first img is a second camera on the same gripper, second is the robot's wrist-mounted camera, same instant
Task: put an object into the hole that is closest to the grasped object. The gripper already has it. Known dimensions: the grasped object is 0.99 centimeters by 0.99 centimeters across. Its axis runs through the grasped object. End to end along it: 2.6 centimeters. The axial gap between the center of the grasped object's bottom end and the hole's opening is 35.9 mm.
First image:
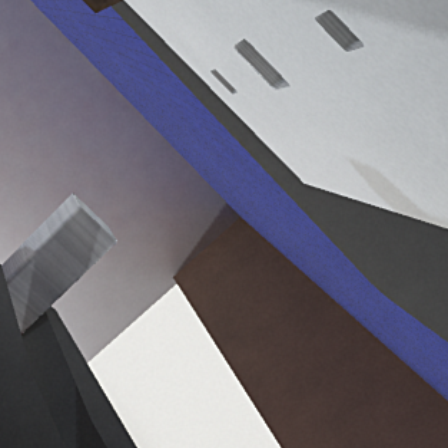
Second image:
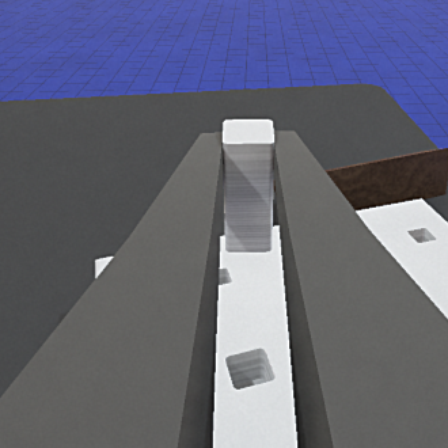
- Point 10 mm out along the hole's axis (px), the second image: (248, 336)
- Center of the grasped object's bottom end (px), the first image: (94, 216)
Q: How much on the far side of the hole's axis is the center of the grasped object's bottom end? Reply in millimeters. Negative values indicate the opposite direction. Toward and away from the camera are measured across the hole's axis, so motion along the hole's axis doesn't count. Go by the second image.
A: 2.7
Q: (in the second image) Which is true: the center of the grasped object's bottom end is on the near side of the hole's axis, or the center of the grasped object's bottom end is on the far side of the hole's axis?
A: Far side
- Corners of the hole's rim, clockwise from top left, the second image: (224, 356), (263, 347), (276, 379), (234, 390)
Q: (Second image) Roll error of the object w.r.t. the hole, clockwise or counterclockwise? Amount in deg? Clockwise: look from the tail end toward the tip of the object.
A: 15° clockwise
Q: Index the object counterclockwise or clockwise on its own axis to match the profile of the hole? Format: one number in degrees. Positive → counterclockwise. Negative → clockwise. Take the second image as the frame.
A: 15
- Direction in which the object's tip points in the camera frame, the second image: [-0.01, 0.89, 0.46]
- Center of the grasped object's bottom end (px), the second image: (248, 237)
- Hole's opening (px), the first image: (260, 65)
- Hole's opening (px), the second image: (249, 367)
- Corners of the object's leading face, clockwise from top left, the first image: (71, 191), (107, 226), (119, 243), (80, 206)
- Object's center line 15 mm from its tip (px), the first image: (37, 273)
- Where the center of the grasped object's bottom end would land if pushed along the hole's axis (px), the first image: (251, 61)
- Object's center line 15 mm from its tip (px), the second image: (248, 179)
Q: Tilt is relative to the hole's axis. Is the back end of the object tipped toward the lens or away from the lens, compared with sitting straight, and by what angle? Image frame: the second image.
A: Toward the lens, 3°
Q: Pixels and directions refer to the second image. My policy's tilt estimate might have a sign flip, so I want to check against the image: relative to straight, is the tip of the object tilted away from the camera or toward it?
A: The tip is tilted away from the camera.
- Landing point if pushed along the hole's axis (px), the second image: (251, 358)
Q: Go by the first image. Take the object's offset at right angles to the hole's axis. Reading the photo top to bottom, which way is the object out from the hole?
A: Toward the top
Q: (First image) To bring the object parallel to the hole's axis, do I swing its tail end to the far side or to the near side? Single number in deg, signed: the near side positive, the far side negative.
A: -4
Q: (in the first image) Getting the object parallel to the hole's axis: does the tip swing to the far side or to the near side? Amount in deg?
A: 4° to the near side
